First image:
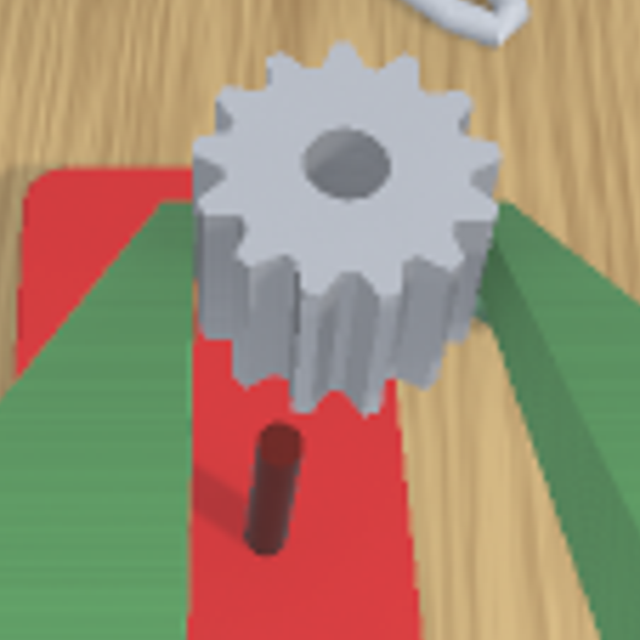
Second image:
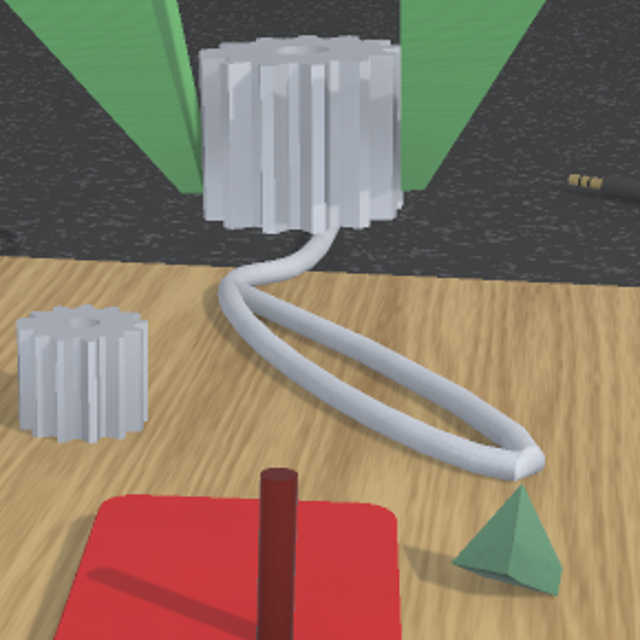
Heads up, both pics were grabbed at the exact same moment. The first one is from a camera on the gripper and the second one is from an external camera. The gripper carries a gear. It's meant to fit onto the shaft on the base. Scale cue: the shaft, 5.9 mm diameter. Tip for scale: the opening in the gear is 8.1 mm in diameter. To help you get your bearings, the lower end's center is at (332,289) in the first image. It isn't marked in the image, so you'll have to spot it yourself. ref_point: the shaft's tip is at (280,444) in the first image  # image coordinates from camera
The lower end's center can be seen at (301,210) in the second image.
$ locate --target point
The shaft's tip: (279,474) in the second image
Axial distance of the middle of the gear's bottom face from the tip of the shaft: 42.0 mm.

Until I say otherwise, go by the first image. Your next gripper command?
Tilt the gear's back end 2° right, pivoting on its lower end. Move the gear 2.9 mm left and 2.2 mm farther from the camera. Then guide it straight on.
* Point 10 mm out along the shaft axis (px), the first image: (286,407)
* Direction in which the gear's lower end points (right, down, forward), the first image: [0.00, 0.62, 0.79]
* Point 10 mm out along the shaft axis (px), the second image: (280,413)
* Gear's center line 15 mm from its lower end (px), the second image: (300,105)
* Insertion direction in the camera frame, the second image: [0.01, 0.92, 0.38]
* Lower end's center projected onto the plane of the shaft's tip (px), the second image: (293,481)
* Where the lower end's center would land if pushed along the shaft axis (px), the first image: (300,465)
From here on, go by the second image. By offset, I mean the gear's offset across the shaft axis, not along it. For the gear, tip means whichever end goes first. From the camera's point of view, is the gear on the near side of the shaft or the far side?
The near side.
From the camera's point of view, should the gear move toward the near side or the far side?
Toward the far side.
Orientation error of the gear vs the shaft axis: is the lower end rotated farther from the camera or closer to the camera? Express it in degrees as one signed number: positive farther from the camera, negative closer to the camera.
0
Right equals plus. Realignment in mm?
-2.2 mm
